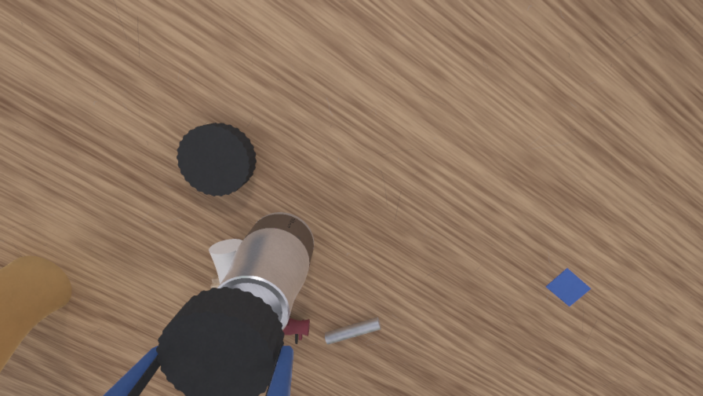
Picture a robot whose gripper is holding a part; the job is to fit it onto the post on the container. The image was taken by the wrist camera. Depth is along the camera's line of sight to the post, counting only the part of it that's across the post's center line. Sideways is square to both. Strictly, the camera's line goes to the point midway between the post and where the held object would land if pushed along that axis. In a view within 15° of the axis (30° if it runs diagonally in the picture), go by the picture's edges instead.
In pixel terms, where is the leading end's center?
(231, 332)

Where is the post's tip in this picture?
(249, 311)

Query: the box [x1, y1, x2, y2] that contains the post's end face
[211, 278, 287, 341]

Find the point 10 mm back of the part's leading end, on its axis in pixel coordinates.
(222, 349)

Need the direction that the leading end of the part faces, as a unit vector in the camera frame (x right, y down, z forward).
[0.03, -0.31, 0.95]

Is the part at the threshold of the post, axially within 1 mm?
no

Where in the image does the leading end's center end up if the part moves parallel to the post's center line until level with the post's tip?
(247, 300)

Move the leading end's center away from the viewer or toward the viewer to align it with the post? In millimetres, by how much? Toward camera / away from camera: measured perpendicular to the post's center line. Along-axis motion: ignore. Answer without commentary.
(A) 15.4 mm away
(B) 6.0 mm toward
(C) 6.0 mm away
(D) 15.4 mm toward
C

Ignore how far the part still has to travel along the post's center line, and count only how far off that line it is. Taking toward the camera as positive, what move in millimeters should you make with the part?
-6.0 mm

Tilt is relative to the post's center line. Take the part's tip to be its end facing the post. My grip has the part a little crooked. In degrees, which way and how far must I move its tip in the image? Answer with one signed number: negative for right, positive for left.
2°

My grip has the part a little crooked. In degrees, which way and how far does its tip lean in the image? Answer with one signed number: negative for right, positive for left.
-2°

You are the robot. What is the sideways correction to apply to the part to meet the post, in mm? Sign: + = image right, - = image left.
+3.5 mm

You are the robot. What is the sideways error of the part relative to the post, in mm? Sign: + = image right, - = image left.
-3.5 mm
